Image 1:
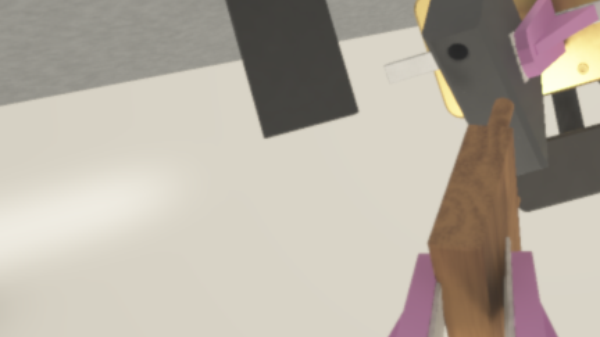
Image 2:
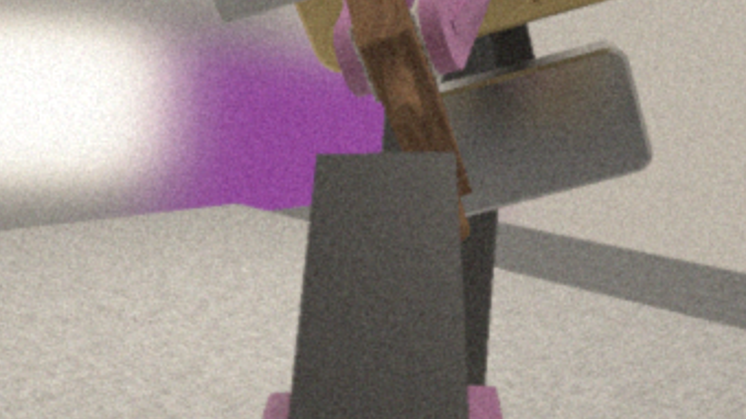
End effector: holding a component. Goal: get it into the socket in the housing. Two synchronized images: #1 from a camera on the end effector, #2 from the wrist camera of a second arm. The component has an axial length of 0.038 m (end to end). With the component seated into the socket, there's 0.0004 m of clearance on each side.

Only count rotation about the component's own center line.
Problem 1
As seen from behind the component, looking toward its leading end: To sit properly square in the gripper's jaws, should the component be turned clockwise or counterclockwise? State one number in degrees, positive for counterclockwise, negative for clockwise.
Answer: -5
